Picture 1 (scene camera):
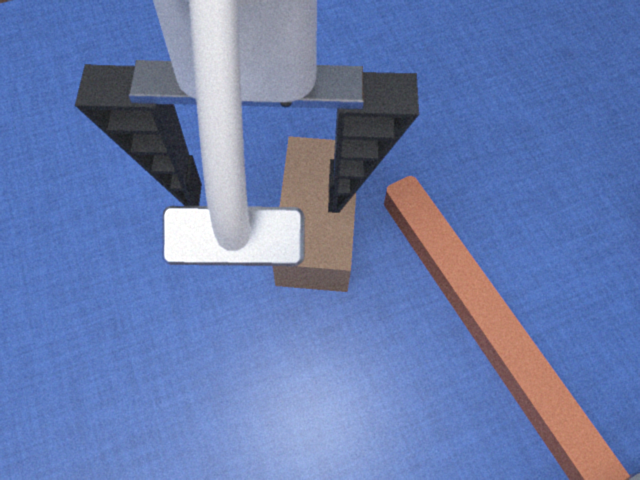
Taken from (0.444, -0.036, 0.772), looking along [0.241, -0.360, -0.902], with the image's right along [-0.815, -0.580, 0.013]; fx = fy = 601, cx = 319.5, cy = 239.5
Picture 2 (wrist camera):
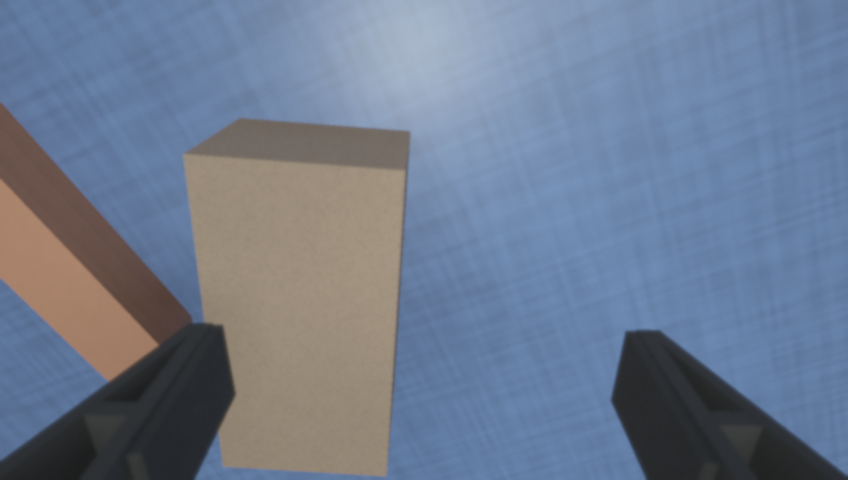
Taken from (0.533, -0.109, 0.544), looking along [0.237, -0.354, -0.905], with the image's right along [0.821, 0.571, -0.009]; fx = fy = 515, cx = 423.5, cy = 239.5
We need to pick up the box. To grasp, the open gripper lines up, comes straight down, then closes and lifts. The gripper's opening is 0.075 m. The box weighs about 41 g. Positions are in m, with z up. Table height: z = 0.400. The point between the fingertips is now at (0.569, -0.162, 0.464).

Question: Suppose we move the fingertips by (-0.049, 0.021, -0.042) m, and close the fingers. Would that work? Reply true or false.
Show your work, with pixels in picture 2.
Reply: Open fingertips: (142, 85) and (466, 90)
Their height above the table: 0.022 m
Way in: clear.
Between the pads: nothing. They close 0.003 m to the side of it.
Answer: false

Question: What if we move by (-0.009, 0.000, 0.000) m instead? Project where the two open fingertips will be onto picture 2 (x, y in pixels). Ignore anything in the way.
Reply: (188, 338) and (582, 344)

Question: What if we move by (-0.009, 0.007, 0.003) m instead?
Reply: (198, 323) and (612, 330)

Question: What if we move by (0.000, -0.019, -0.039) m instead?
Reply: (250, 314) and (522, 318)

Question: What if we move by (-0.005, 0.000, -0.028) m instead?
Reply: (253, 276) and (563, 280)

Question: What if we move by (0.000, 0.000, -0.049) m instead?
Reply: (291, 248) and (558, 252)

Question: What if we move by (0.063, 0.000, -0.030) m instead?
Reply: (476, 397) and (749, 402)
